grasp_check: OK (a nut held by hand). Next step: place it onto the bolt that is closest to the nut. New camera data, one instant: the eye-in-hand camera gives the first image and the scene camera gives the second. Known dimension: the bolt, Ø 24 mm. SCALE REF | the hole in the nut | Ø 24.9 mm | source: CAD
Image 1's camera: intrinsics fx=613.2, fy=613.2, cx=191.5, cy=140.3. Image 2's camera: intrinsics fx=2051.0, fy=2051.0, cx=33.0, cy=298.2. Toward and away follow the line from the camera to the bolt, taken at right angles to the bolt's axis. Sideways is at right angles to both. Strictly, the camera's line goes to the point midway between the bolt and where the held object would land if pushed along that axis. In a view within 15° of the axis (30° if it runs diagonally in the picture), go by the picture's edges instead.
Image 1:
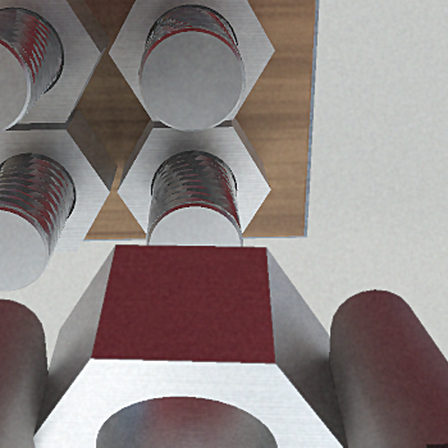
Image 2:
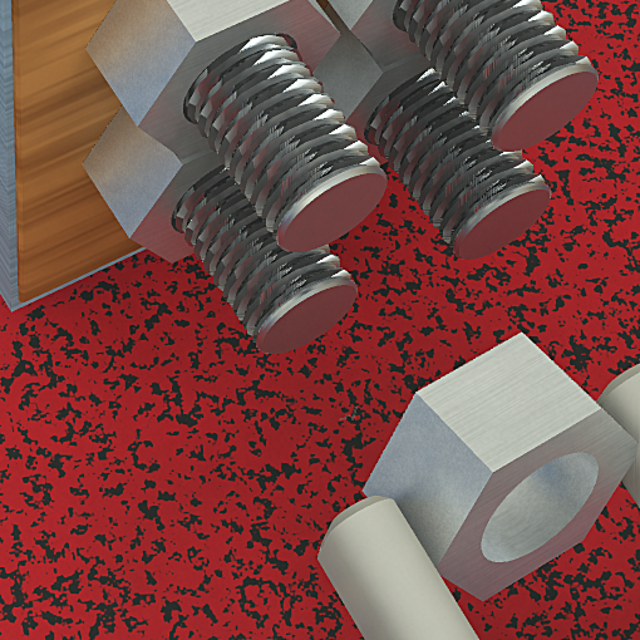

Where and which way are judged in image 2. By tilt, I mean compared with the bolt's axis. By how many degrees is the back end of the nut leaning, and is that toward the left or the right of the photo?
8°, toward the right.

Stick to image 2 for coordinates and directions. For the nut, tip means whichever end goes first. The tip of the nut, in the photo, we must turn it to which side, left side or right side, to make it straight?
right

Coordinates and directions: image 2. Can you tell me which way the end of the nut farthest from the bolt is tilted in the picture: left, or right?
Right

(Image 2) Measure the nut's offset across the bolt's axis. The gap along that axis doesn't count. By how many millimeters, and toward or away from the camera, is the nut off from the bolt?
9 mm away from the camera.

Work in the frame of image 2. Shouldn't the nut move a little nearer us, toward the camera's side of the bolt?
Yes

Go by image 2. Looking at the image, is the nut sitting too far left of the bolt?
Yes

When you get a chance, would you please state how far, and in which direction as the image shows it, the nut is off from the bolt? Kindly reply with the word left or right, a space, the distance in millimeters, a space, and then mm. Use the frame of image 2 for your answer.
left 3 mm

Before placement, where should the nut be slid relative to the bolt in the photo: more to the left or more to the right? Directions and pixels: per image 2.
It should be slid more to the right.

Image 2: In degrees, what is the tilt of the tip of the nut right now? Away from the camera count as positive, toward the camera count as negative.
+12°

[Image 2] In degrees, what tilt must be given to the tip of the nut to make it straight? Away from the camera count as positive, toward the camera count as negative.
-12°
